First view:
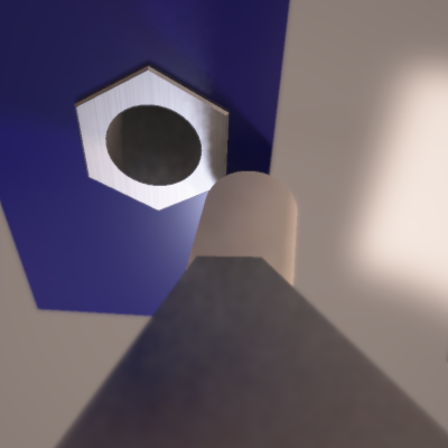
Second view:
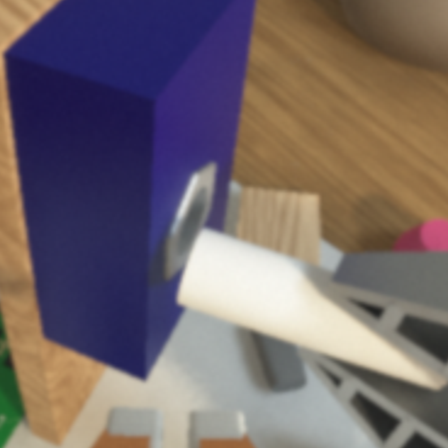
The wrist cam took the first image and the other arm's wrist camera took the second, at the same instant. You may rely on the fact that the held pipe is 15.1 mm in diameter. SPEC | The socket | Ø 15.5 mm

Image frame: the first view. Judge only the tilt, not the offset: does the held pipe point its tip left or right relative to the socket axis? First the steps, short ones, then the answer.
Tip at (250, 210)
10 mm back along its center line: (243, 251)
If it were straight, that would be at (249, 254)
The difference has a component of 6.3 px left
At about 6.71 px/mm, that's 6.3 / 6.71 = 0.9 mm
Its back end leans asin(0.9 / 10) = 5° that way, so its tip points right
Final answer: right
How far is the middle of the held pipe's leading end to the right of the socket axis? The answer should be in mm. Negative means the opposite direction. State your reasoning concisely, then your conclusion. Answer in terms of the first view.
Tip at (250, 210), socket at (153, 147)
Gap along the axis ≈ 6.2 mm
Pushed straight in, it lands at (251, 187)
Its miss has a component of 101.4 px right
Scale that way ≈ 6.05 px/mm
Offset = 101.4 / 6.05 = 16.8 mm
Final answer: 16.8
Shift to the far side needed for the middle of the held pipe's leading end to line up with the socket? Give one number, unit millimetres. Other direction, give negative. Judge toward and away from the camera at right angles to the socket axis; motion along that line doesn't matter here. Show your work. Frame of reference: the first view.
The first view: tip at (250, 210), socket at (153, 147)
The second view: tip at (191, 265), socket at (192, 221)
Let g be the gap along the axis, d the offset away from the first view's camera, and s the offset to the right in the first view
s ≈ 16.8 mm
In the first view it looks 5.5 mm out along the axis: 0.58 g + 0.8 d - 0.13 s = 5.5
In the second view it looks 2.6 mm out along the axis: 0.98 g - 0.15 d - 0.16 s = 2.6
Solving: g = 6.2 mm, d = 5.1 mm
Final answer: -5.1
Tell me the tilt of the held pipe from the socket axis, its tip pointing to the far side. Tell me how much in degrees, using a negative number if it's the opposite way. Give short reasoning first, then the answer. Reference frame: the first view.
If it were straight, the held pipe would be seen about 41° from end-on
It's seen about 37° from end-on
Its back end leans 41 - 37 = 4° to the near side, so its tip points to the far side
Final answer: 4
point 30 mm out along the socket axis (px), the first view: (118, 288)
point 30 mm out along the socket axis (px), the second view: (328, 270)
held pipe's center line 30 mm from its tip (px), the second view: (342, 317)
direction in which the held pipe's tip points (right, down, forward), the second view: [-0.94, -0.32, 0.12]
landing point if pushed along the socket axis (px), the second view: (161, 254)
